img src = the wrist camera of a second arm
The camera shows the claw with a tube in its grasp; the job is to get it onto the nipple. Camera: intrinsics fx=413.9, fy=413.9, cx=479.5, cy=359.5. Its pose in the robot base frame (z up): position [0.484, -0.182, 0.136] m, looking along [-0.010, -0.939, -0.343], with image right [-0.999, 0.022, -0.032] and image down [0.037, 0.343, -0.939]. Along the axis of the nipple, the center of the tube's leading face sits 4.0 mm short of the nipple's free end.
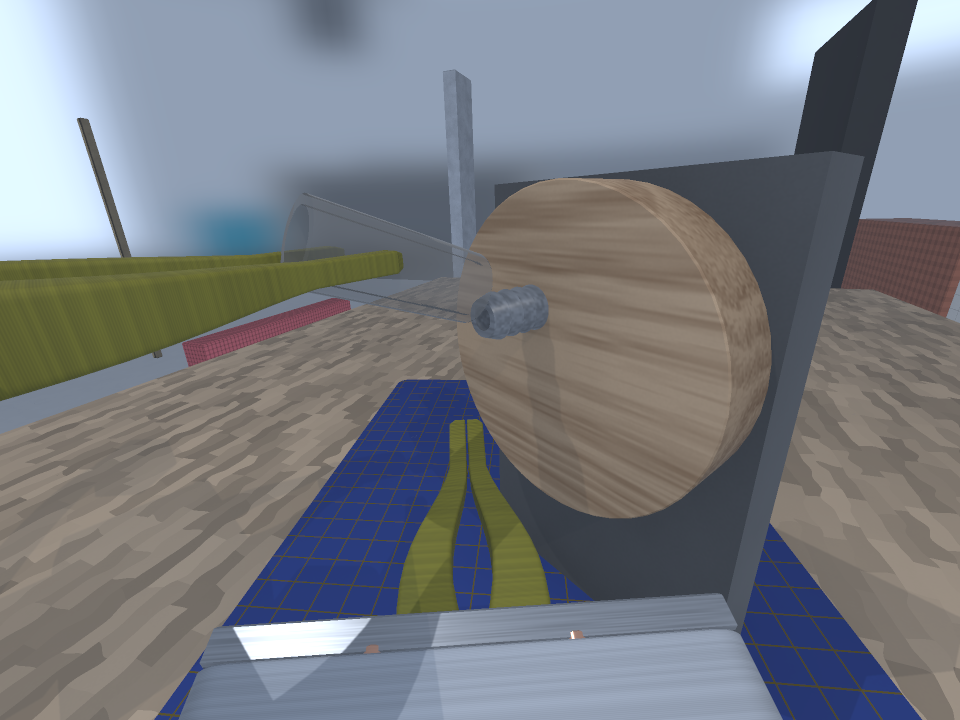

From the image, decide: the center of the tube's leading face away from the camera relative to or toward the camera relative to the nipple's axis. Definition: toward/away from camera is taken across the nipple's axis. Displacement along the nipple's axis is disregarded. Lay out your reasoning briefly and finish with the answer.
Leading end at (469,288), nipple at (482,318)
Gap along the axis ≈ 4.0 mm
Pushed straight on, it lands at (481,286)
Its miss has a component of 5.9 px toward the camera
Scale that way ≈ 2.29 px/mm
Offset = 5.9 / 2.29 = 2.6 mm
Answer: Toward
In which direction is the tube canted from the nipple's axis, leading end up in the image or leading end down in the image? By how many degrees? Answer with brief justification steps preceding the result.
Leading end at (469,288)
30 mm back along its center line: (357,258)
If it were straight, that would be at (355,307)
The difference has a component of 47.5 px up in the image
At about 4.91 px/mm, that's 47.5 / 4.91 = 9.7 mm
Its back end leans asin(9.7 / 30) = 19° that way, so its leading end points down in the image
Answer: Down, 19°
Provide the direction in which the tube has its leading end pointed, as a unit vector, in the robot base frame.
[-0.75, -0.57, -0.34]
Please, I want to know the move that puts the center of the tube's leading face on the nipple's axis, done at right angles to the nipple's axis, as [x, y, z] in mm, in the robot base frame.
[0.2, -0.2, -8.7]
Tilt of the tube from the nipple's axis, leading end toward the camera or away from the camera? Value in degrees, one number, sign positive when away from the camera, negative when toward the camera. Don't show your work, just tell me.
+6
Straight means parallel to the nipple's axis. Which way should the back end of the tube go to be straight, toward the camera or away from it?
Away from the camera, by 6°.
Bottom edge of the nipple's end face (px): (486,337)
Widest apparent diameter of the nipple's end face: 39 px
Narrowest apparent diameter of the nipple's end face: 23 px
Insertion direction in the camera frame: [0.79, -0.24, 0.57]
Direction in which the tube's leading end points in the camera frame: [0.75, 0.09, 0.66]
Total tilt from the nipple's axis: 20°
